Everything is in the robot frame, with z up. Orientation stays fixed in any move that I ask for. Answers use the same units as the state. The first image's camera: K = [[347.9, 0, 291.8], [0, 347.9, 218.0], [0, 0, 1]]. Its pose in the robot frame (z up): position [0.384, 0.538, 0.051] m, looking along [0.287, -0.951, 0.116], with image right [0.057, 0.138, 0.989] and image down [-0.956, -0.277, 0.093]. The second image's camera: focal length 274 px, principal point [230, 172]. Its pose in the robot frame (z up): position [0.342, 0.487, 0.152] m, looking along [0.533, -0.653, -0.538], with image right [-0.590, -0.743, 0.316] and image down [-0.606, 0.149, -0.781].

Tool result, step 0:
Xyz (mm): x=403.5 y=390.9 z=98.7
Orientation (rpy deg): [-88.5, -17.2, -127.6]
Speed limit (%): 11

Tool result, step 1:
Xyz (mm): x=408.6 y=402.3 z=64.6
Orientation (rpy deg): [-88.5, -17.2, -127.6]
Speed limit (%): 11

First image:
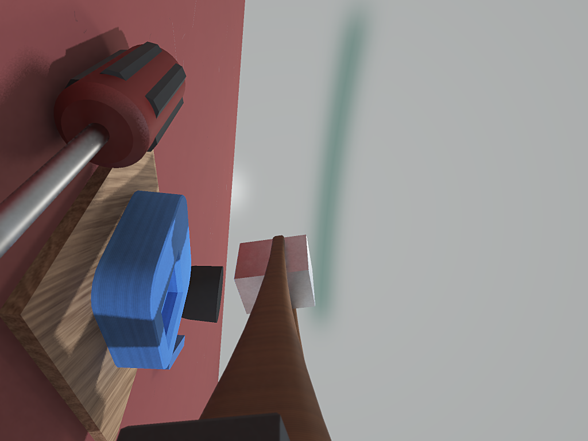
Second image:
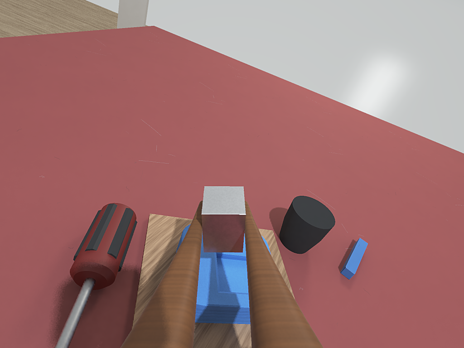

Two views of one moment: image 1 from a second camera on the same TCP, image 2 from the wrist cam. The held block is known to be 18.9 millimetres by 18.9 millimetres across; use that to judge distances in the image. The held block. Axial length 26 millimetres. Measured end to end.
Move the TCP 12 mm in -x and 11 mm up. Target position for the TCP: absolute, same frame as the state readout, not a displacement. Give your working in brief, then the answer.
Now at x=408.6 y=402.3 z=64.6
Move by x=-12.0 y=0.0 z=11.0
x: 408.6 - 12.0 = 396.6
y: 402.3 + 0.0 = 402.3
z: 64.6 + 11.0 = 75.6
Final answer: x=396.6 y=402.3 z=75.6
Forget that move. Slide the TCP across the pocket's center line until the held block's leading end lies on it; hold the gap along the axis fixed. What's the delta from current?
x=-9.2 y=-15.9 z=0.0
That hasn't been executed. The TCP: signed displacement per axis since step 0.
x=5.1 y=11.4 z=-34.1
